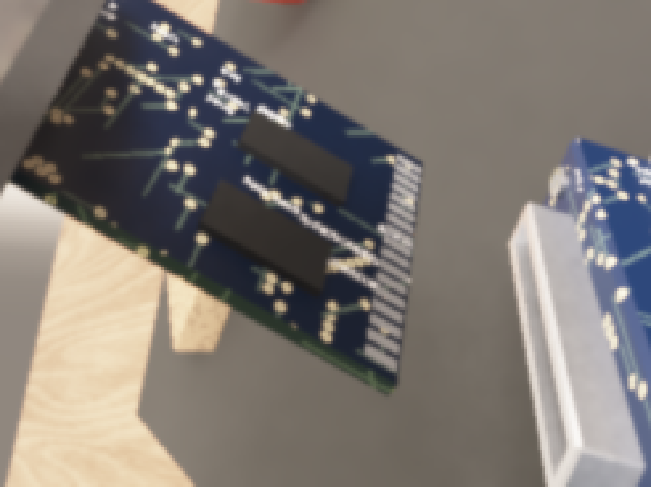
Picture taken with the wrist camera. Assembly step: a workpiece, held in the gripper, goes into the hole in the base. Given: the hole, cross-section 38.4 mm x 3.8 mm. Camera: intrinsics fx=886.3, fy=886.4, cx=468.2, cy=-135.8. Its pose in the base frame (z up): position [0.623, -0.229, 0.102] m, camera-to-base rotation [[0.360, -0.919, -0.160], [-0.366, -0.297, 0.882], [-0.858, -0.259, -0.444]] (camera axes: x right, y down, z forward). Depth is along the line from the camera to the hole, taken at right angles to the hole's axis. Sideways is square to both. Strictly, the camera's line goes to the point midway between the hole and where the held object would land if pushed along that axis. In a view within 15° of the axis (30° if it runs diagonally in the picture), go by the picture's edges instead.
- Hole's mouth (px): (536, 325)
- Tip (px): (409, 259)
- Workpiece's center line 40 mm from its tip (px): (99, 77)
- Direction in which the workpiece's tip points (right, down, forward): [0.83, 0.55, 0.13]
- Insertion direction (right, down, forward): [0.93, 0.34, 0.12]
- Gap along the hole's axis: 18 mm
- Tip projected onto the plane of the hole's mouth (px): (553, 304)

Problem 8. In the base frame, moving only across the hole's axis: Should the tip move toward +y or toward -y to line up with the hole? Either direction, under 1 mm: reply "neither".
+y

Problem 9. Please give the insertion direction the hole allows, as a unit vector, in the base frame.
[0.00, -0.34, -0.94]

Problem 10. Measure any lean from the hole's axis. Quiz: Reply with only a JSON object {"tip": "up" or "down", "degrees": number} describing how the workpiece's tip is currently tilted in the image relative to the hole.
{"tip": "down", "degrees": 11.5}

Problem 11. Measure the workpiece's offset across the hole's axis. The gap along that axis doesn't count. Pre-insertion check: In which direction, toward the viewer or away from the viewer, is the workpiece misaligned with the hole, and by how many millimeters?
Toward the viewer, 4 mm

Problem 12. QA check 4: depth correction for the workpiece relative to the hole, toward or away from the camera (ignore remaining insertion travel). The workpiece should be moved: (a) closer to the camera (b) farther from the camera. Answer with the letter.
b

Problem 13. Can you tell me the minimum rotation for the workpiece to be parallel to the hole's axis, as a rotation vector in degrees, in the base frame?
[1, -12, 4]

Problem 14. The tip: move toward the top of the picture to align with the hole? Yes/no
No

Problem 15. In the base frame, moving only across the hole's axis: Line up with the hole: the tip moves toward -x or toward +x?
-x

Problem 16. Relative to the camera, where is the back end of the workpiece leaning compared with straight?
Toward the camera

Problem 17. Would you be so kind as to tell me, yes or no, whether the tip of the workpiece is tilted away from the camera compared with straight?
Yes

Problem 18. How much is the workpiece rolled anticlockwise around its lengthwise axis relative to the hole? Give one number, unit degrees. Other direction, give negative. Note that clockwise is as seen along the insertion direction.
-5.0
